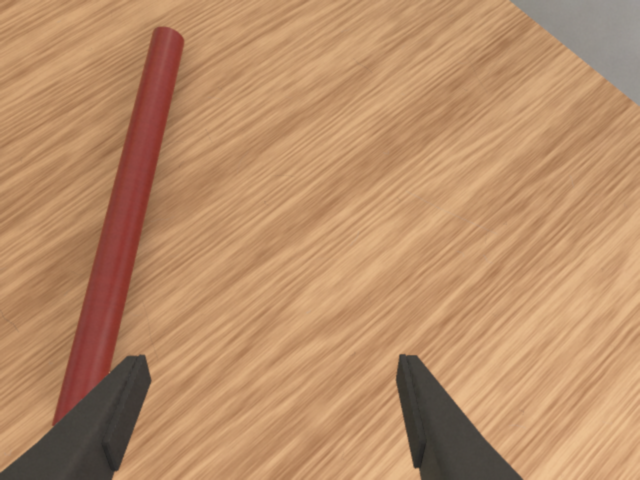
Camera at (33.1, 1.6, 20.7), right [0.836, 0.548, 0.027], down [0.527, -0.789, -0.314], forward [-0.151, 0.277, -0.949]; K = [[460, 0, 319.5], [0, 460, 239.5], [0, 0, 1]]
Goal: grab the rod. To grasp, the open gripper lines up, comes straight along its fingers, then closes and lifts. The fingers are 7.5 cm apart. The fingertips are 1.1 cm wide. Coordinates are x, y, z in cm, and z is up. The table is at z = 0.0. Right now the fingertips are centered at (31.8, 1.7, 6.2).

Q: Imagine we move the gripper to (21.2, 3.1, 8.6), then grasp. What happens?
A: The fingers miss it, and close on air.
